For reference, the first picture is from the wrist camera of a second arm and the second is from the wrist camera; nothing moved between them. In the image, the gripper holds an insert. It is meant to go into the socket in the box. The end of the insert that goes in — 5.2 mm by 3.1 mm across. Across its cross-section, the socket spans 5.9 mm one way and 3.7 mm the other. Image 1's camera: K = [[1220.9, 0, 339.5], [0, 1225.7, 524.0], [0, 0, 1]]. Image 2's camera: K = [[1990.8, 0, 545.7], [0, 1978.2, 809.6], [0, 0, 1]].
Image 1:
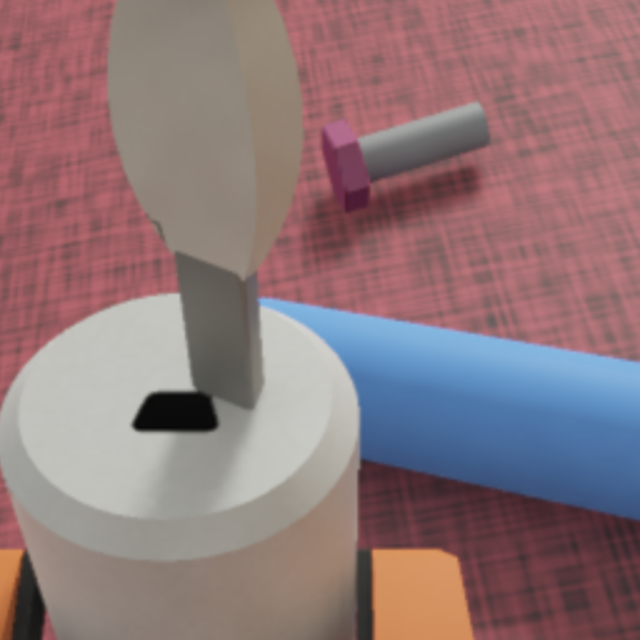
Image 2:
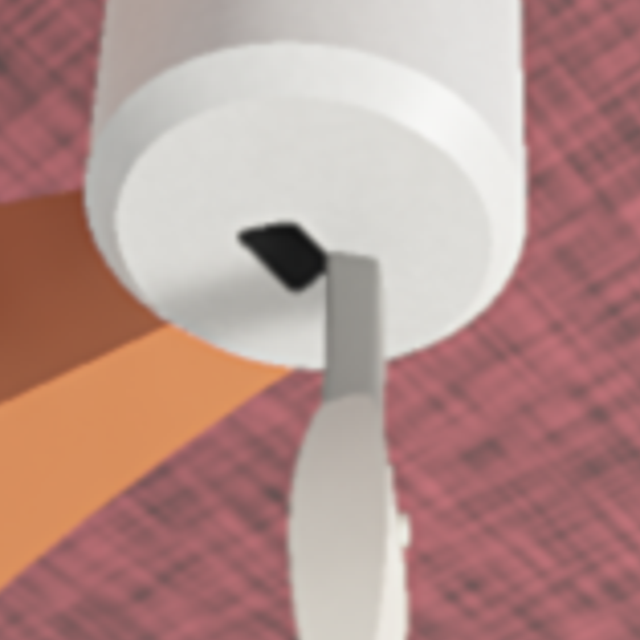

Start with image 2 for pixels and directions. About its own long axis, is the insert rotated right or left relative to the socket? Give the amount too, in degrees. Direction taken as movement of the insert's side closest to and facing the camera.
28.9° right
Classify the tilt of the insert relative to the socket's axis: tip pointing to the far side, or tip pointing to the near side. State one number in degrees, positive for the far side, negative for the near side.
0.0
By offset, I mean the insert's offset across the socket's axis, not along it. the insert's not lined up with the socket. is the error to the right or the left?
to the right
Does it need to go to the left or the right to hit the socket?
left
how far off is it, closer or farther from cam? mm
farther, 2 mm
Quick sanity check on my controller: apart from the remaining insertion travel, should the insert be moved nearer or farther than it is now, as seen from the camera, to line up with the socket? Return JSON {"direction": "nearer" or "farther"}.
{"direction": "nearer"}
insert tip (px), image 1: (232, 386)
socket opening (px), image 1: (176, 411)
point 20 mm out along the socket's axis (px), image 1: (139, 166)
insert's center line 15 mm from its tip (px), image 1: (215, 211)
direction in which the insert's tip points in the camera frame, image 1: [0.00, 0.62, 0.78]
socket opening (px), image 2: (289, 253)
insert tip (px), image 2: (357, 279)
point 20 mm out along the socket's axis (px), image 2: (275, 524)
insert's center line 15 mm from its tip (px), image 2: (352, 477)
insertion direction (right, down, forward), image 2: [-0.03, -0.88, 0.48]
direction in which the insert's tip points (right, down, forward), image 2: [-0.03, -0.88, 0.48]
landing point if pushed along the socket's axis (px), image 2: (357, 277)
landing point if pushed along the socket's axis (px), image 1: (232, 388)
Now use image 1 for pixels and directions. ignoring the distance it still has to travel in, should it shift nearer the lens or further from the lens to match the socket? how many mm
nearer the lens, 2 mm
